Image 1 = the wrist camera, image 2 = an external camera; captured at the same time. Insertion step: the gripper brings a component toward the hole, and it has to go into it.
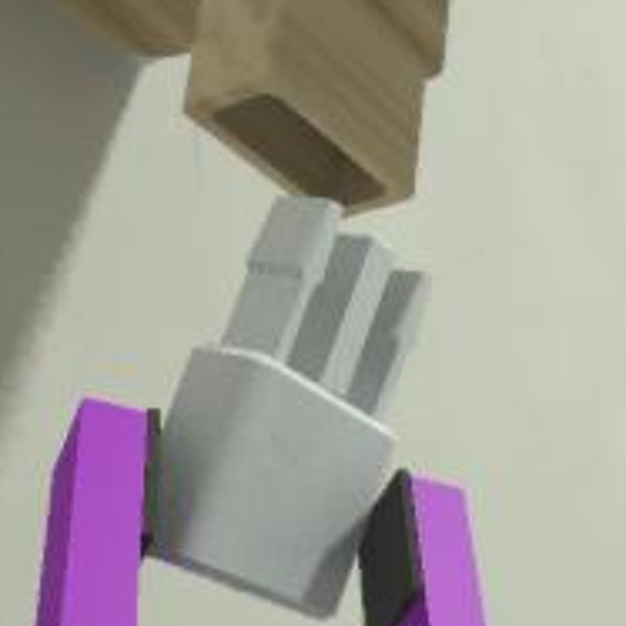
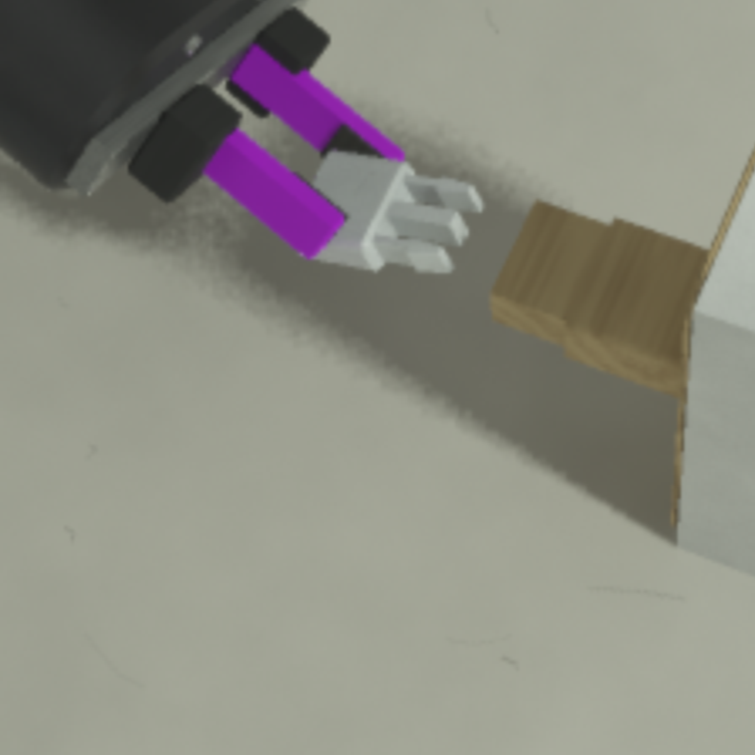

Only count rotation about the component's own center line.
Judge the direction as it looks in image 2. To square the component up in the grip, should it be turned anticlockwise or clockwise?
clockwise

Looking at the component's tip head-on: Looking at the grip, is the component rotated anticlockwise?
yes

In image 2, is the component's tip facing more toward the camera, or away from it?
toward
